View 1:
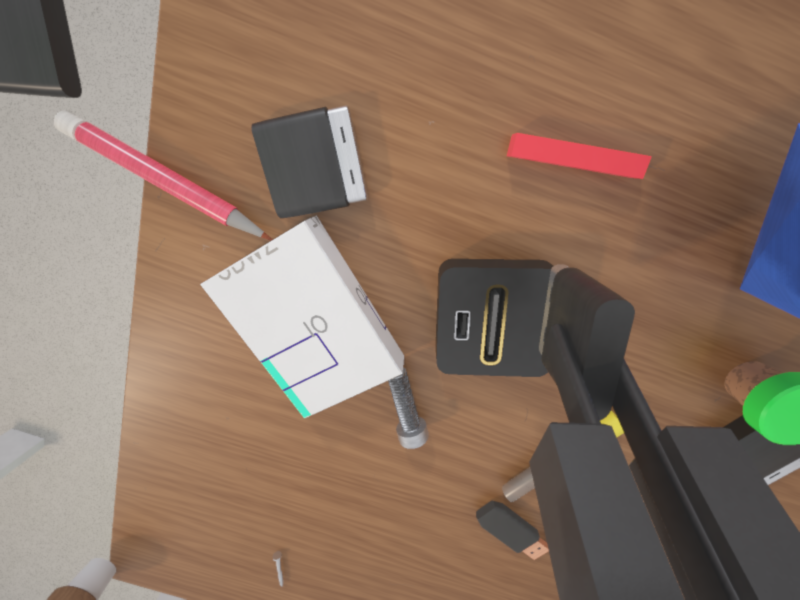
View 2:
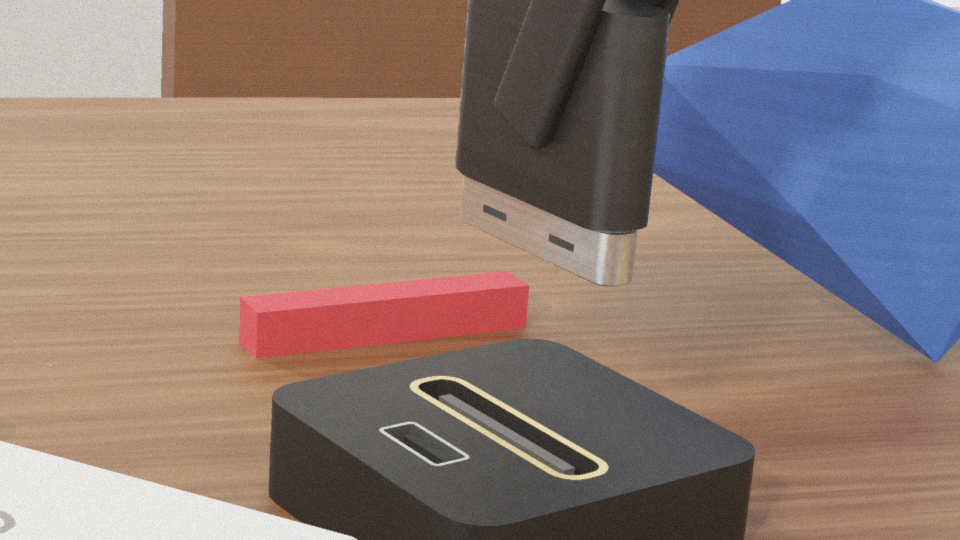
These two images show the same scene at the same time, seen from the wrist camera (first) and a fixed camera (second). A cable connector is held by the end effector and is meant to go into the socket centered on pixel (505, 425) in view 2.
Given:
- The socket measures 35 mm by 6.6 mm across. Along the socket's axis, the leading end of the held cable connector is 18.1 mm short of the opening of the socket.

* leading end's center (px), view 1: (553, 311)
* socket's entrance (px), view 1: (493, 326)
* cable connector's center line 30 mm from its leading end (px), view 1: (591, 351)
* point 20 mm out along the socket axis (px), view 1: (504, 349)
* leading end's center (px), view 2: (542, 249)
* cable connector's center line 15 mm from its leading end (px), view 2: (552, 147)
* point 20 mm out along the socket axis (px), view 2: (516, 284)
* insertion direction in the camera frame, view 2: [-0.07, 0.95, 0.32]
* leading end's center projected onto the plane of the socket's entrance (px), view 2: (532, 368)
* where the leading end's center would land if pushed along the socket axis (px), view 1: (537, 294)

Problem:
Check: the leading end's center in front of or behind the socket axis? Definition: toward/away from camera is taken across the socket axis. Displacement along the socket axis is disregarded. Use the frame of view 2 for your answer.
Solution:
behind

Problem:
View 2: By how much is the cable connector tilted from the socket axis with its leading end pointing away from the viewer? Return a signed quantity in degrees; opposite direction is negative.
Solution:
-1

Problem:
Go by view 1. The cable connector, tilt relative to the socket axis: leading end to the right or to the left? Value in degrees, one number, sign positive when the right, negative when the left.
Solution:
-1
